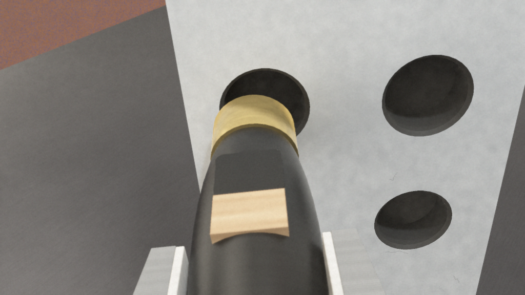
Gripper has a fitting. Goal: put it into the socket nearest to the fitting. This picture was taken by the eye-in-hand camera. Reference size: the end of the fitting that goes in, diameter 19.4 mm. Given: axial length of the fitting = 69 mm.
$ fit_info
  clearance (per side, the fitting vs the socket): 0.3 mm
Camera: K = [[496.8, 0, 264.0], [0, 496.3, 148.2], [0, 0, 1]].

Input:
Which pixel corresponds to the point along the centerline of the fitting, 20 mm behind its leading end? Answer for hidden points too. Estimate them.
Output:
(255, 181)
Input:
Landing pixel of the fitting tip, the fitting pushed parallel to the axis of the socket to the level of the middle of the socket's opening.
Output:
(253, 121)
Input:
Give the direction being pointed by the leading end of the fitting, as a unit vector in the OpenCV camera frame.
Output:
[-0.03, -0.58, 0.81]
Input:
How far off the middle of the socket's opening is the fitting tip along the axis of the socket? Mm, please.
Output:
3.1 mm
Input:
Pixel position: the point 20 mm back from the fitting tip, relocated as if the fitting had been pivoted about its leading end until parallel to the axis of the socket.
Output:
(254, 177)
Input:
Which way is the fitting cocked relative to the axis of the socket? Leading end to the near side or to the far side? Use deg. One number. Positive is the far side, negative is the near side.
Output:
-3
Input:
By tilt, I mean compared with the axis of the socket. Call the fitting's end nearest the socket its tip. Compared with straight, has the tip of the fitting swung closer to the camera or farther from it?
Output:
closer
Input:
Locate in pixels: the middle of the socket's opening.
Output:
(264, 110)
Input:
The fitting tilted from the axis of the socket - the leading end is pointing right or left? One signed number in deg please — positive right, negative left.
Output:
0
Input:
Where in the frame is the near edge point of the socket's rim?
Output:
(263, 72)
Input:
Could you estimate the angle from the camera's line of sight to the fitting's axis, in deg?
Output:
33
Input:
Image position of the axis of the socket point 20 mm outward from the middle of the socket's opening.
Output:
(267, 156)
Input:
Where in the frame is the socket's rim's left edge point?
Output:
(223, 111)
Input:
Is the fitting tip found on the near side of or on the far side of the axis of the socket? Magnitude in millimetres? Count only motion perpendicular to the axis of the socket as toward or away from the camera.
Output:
3.2 mm to the far side
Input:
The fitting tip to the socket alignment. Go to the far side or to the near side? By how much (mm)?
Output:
3.2 mm to the near side
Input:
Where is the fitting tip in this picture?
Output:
(253, 128)
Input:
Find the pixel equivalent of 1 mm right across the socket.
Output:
4.1
